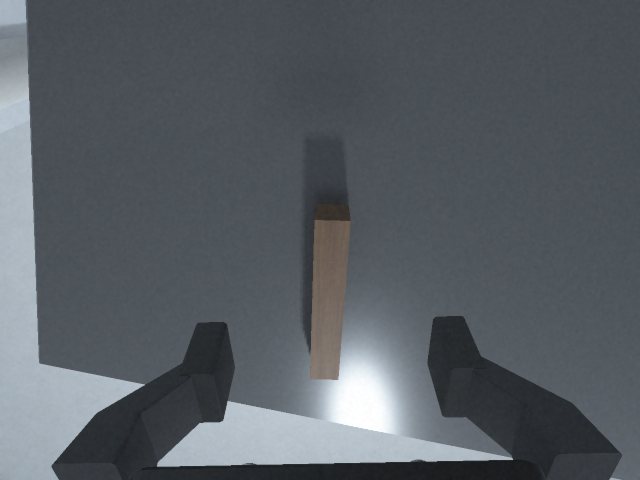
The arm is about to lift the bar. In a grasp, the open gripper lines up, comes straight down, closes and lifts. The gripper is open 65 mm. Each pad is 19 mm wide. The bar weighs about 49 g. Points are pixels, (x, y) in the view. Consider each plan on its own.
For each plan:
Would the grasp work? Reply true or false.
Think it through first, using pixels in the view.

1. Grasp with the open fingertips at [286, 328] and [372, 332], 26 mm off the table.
Way in: clear.
Between the pads: nothing. They close 2 mm short of it.
Answer: false

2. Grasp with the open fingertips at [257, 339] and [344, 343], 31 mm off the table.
Way in: clear.
Between the pads: nothing. They close 8 mm short of it.
Answer: false

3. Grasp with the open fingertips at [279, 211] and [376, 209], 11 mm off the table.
Way in: clear.
The fingers overlap it by 13 mm from their tips.
Width at the pads: 23 mm
Once gripped, the pads press on it head-on.
Weight: about 49 g
Center of mass: [327, 299], 71 mm horizontally from the middle of where it's gripped
The pads can hold that.
Answer: true
